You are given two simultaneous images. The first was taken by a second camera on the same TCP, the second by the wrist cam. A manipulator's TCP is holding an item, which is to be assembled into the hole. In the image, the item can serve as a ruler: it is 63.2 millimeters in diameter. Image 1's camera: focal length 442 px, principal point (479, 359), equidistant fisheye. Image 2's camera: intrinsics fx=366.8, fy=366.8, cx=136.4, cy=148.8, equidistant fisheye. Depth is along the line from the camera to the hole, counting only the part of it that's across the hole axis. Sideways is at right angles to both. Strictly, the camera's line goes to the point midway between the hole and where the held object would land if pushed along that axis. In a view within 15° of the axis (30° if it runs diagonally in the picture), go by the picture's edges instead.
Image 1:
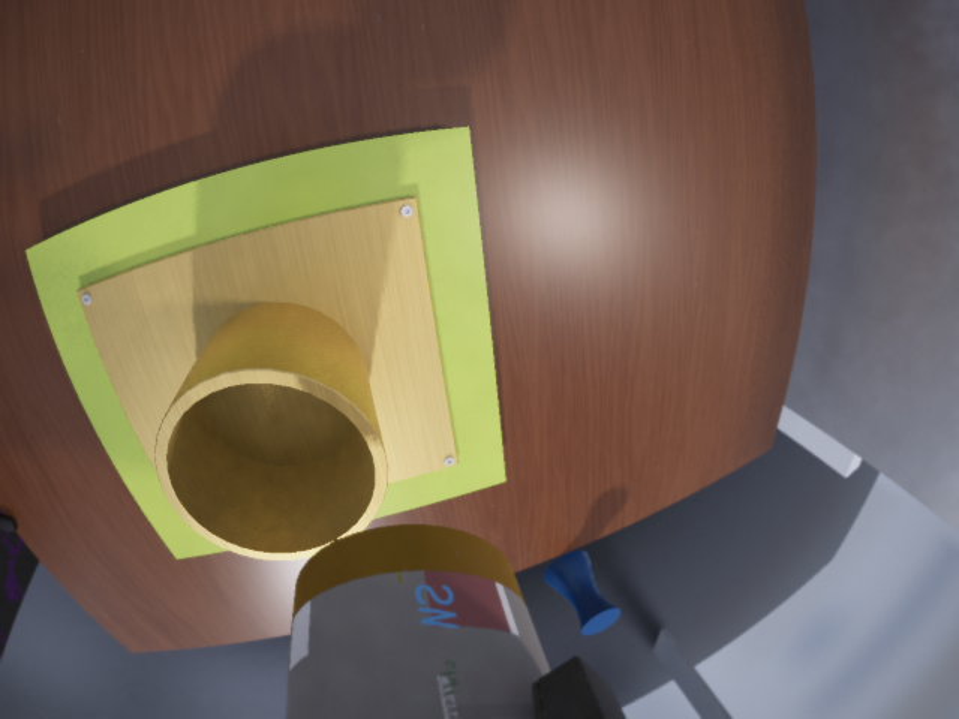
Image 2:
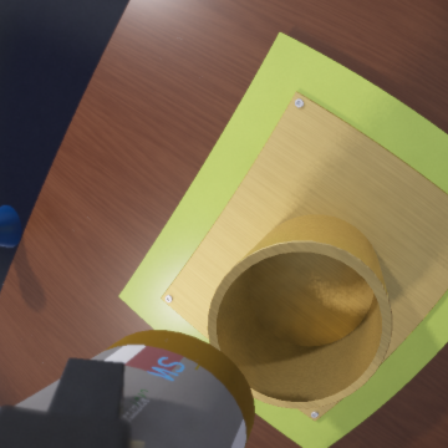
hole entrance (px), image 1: (269, 480)
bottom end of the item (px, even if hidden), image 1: (405, 594)
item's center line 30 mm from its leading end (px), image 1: (418, 685)
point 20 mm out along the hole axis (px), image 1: (265, 522)
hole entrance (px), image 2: (296, 333)
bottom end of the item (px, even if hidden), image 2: (171, 401)
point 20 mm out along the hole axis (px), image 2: (288, 357)
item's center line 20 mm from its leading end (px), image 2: (148, 430)
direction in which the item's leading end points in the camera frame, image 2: [0.45, 0.08, 0.89]
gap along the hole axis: 41 mm
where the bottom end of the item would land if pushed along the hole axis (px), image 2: (212, 354)
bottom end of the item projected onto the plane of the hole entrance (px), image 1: (383, 503)
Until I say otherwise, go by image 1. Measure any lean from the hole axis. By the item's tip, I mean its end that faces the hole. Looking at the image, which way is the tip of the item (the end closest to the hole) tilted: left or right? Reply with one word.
right
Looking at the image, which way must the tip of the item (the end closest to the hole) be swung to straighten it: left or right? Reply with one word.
left
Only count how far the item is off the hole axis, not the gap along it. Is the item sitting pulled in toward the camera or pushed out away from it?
Pushed out away from the camera, 12 mm.
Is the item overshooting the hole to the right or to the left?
right
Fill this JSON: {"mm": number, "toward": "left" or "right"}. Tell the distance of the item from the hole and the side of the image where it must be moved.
{"mm": 39, "toward": "left"}
